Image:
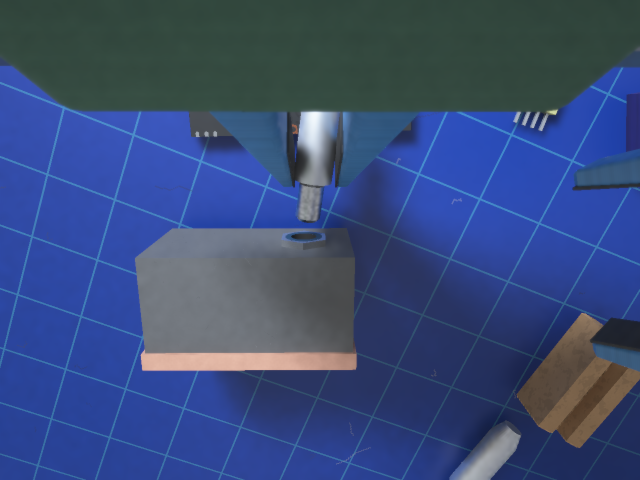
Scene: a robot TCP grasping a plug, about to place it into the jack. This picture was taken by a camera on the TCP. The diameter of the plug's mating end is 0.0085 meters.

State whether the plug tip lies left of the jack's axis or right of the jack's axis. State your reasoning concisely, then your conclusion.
Tip at (307, 220), jack at (303, 236)
Gap along the axis ≈ 5.4 mm
Pushed straight in, it lands at (307, 235)
Its miss has a component of 3.5 px right
Scale that way ≈ 2.89 px/mm
Offset = 3.5 / 2.89 = 1.2 mm
=> right

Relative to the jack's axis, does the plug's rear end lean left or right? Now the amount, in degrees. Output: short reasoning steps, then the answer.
Tip at (307, 220)
30 mm back along its center line: (318, 132)
If it were straight, that would be at (306, 130)
The difference has a component of 12.2 px right
At about 3.07 px/mm, that's 12.2 / 3.07 = 4.0 mm
Its rear end leans asin(4.0 / 30) = 8° that way, so its tip points left
=> 8° right

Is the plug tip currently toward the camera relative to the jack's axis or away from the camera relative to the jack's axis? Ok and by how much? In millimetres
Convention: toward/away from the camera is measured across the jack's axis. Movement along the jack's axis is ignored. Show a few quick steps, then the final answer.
Tip at (307, 220), jack at (303, 236)
Gap along the axis ≈ 5.4 mm
Pushed straight in, it lands at (307, 235)
Its miss has a component of 1.2 px away from the camera
Scale that way ≈ 0.72 px/mm
Offset = 1.2 / 0.72 = 1.7 mm
=> 1.7 mm away

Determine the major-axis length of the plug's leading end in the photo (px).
17

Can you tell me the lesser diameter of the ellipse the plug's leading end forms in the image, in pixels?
5

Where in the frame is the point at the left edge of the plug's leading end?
(298, 219)

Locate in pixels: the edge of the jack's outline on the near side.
(303, 239)

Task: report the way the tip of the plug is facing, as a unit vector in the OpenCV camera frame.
[-0.14, 0.93, 0.34]
